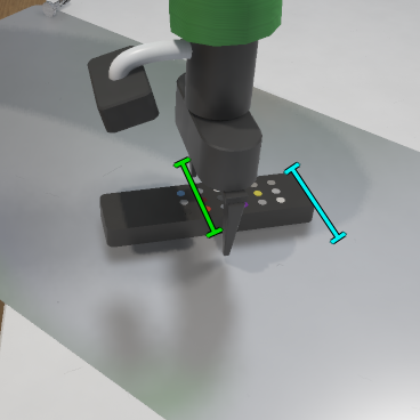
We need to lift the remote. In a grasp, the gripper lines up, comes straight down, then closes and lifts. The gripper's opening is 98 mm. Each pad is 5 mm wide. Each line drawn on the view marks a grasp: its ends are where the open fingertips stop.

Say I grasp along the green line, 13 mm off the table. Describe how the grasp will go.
It's held firmly, and lifts cleanly.
